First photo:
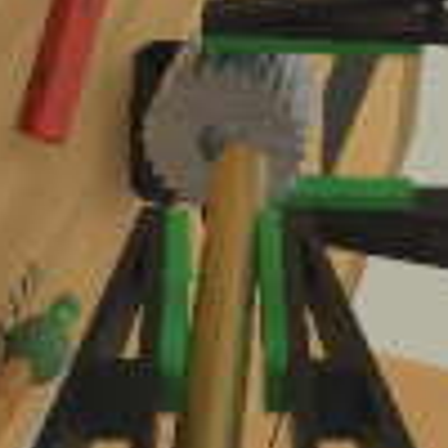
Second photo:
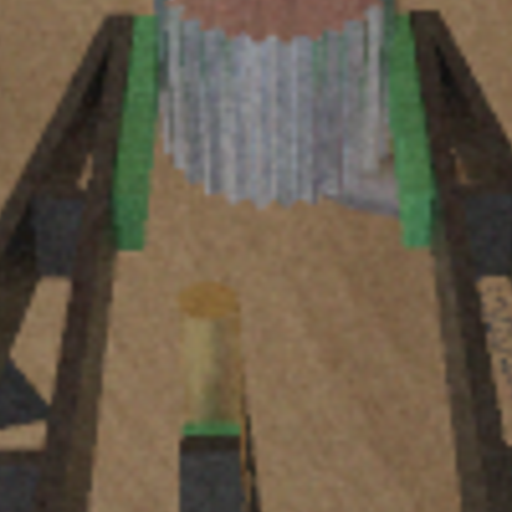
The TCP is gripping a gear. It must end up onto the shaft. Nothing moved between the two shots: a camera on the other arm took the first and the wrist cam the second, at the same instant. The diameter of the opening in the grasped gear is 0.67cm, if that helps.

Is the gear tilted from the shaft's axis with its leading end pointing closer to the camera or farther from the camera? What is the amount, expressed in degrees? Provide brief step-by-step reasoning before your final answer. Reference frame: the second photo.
Leading end at x=276, y=131
10 mm back along its center line: x=275, y=46
If it were straight, that would be at x=273, y=40
The difference has a component of 6.0 px closer to the camera
At about 5.82 px/mm, that's 6.0 / 5.82 = 1.0 mm
Its back end leans asin(1.0 / 10) = 6° that way, so its leading end points farther from the camera
=> farther, 6°
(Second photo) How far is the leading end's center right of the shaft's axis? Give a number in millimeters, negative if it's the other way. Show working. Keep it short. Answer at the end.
Leading end at x=276, y=131, shaft at x=208, y=300
Gap along the axis ≈ 17.8 mm
Pushed straight on, it lands at x=280, y=279
Its miss has a component of 73.3 px right
Scale that way ≈ 10.45 px/mm
Offset = 73.3 / 10.45 = 7.0 mm
=> 7.0
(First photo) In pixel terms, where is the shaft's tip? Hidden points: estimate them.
x=240, y=166
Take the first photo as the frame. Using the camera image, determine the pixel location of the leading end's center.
x=223, y=144
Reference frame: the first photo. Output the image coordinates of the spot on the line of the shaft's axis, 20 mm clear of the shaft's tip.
x=249, y=88
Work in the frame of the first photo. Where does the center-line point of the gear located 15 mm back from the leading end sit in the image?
x=242, y=94
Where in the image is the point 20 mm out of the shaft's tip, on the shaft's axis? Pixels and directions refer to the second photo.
x=198, y=132
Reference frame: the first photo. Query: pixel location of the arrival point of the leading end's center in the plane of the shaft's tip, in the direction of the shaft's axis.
x=213, y=217
